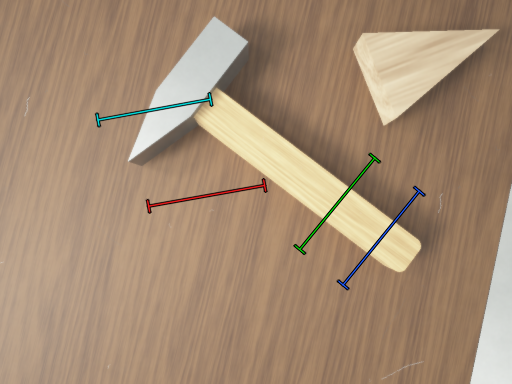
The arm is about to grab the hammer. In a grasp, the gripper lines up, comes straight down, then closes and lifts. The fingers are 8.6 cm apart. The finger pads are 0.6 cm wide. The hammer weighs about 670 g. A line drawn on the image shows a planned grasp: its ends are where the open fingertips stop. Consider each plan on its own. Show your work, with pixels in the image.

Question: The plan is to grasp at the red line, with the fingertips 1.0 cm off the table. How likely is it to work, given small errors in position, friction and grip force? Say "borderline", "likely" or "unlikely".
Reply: Open fingertips: [148, 206] and [264, 185]
Way in: a finger hits the hammer at [273, 177].
Answer: unlikely

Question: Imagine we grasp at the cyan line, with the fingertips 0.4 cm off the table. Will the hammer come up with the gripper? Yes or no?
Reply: Open fingertips: [98, 119] and [210, 99]
Way in: a finger hits the hammer at [205, 83].
Answer: No
